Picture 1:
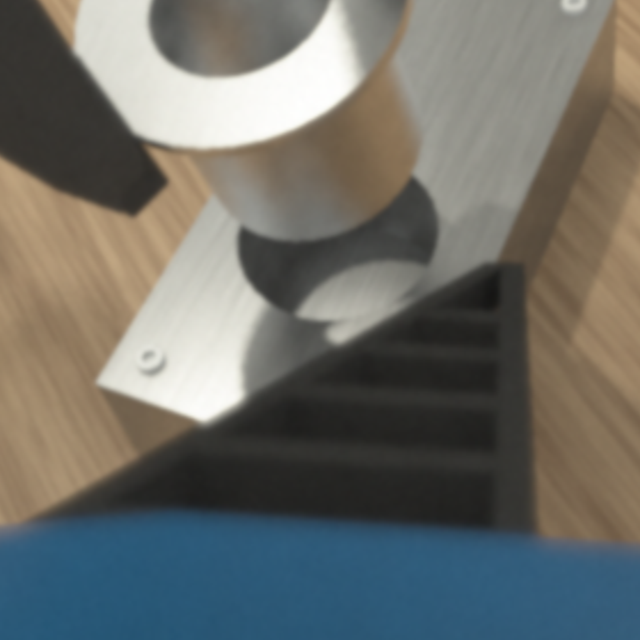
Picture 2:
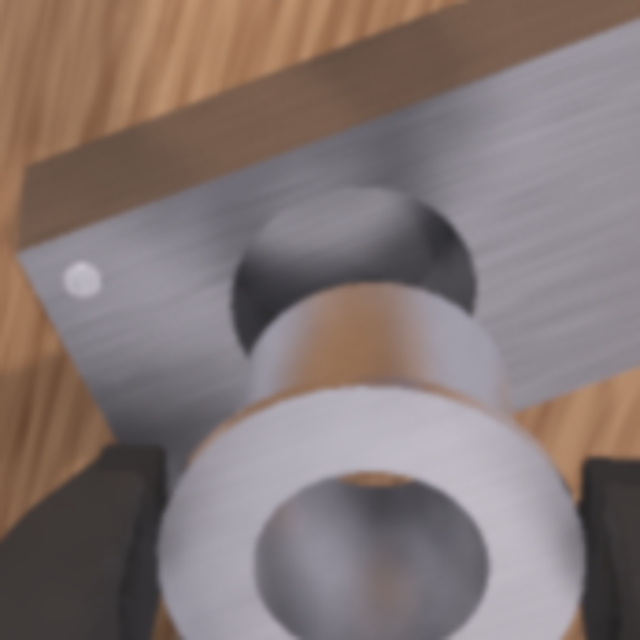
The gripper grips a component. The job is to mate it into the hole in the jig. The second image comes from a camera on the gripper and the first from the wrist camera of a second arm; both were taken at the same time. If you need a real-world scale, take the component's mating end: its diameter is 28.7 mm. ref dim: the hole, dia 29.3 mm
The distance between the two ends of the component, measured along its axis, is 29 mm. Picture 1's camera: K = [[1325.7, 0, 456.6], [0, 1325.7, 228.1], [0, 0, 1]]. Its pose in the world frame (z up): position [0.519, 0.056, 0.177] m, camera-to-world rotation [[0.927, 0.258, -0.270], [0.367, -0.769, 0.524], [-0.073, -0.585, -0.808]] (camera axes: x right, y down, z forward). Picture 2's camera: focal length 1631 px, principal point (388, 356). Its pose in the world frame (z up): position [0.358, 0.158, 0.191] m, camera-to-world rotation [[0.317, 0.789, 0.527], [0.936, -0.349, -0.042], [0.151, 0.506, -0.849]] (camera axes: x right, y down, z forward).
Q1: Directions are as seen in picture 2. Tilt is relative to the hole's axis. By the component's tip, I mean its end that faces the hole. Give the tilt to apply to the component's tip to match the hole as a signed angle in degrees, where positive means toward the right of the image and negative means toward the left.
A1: -9°
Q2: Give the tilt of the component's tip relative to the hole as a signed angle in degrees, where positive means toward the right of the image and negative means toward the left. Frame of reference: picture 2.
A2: +9°
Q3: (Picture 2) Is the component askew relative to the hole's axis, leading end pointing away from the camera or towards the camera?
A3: away
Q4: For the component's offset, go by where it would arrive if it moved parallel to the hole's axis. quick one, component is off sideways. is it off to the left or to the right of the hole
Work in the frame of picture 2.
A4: to the left
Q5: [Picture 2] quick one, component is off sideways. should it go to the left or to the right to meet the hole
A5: to the right
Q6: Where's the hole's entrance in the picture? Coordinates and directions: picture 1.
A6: (337, 233)
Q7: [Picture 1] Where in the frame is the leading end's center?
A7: (315, 143)
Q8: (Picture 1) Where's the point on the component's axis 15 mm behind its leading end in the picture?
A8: (279, 75)
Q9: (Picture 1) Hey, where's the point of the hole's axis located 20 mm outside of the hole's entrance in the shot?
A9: (315, 144)
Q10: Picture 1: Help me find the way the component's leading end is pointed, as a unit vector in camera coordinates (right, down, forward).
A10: [0.19, 0.49, 0.85]
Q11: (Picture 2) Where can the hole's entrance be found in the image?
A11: (354, 300)
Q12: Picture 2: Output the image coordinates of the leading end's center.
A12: (375, 402)
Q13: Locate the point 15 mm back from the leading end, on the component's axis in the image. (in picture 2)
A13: (373, 480)
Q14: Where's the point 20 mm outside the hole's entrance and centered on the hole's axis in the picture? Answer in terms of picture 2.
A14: (379, 388)
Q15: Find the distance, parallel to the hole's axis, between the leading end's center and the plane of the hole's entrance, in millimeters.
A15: 21.4 mm
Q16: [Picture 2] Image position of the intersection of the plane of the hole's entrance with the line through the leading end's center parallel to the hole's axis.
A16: (349, 306)
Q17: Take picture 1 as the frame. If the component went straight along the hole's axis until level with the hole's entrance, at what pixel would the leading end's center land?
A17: (338, 238)
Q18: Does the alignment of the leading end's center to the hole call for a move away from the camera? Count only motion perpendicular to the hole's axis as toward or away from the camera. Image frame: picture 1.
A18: yes
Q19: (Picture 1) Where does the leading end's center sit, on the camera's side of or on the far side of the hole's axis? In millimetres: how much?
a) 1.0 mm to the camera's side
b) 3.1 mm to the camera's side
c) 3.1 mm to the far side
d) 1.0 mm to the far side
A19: a
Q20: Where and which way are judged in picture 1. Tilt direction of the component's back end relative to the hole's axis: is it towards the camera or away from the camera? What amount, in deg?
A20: 4° towards
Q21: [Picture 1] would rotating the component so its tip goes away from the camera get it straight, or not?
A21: no
